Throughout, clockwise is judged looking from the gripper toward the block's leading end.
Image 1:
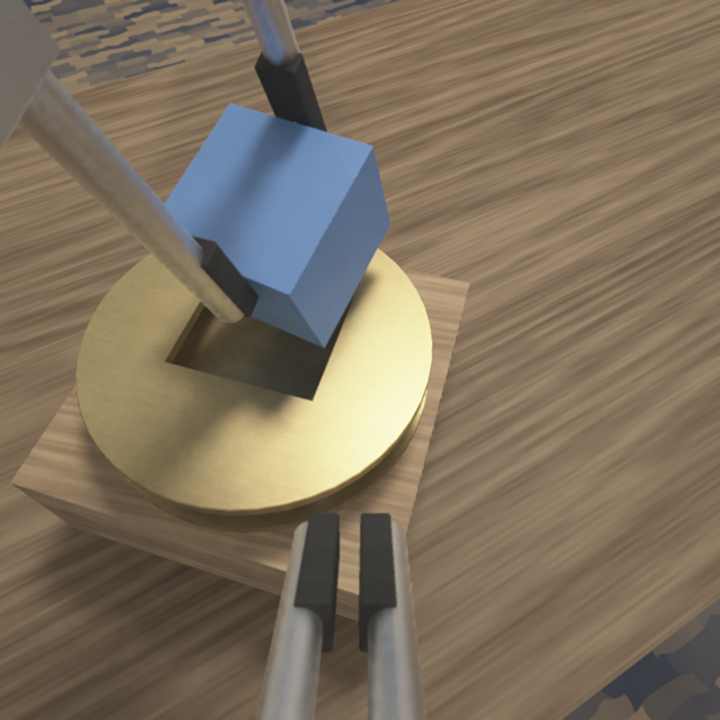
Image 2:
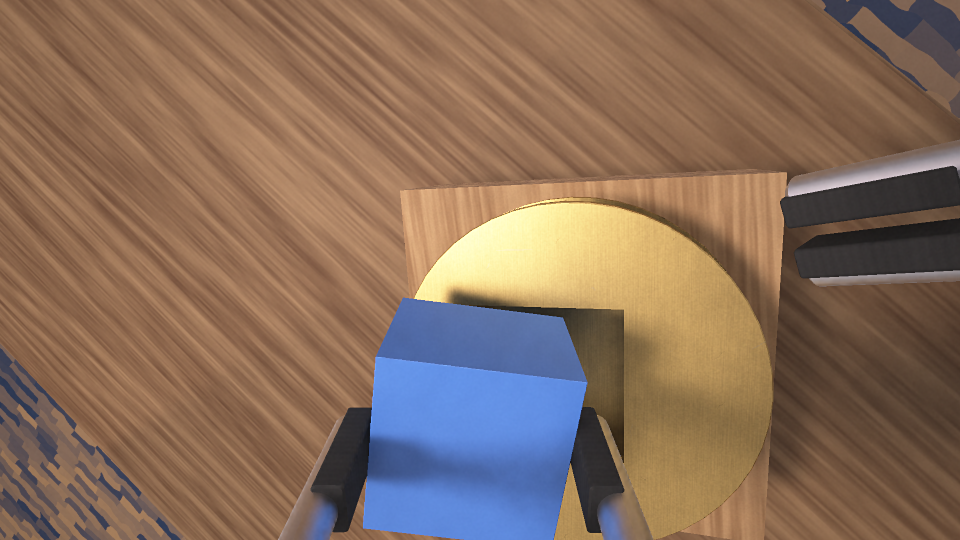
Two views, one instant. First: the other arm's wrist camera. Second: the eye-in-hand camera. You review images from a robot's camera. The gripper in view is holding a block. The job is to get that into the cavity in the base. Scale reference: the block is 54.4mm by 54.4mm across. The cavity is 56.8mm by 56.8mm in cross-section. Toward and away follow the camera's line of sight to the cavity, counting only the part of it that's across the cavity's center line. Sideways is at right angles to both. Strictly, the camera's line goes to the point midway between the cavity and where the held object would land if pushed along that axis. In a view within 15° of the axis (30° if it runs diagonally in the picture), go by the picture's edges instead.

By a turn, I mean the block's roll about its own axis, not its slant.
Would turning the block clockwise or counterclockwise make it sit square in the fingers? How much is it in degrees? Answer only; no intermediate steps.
8° counterclockwise

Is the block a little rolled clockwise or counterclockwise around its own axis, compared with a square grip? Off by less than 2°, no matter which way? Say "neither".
clockwise
